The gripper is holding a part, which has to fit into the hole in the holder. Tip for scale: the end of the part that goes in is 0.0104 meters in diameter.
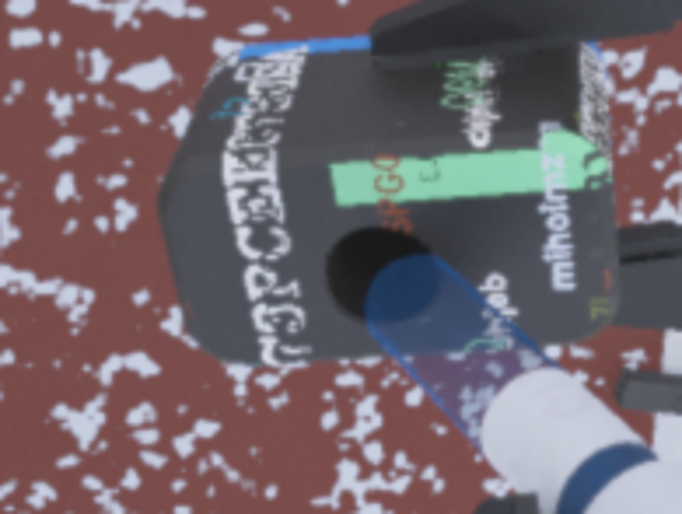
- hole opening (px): (381, 278)
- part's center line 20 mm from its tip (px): (500, 388)
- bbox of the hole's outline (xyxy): [325, 228, 438, 325]
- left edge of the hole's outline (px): (325, 268)
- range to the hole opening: 16.8 cm
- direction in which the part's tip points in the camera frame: [-0.49, -0.41, 0.77]
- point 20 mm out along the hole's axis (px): (361, 389)
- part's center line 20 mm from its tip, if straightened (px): (391, 415)
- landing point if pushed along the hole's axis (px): (412, 276)
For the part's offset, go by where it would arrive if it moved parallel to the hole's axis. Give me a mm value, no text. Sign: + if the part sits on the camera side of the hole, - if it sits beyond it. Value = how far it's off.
0.8
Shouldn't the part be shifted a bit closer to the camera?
No
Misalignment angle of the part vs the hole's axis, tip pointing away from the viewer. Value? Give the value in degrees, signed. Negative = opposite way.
+9
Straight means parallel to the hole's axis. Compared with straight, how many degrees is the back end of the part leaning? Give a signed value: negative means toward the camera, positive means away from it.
-9°
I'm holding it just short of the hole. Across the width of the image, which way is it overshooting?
To the right.
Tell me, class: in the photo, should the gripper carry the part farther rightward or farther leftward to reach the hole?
It should carry it farther leftward.
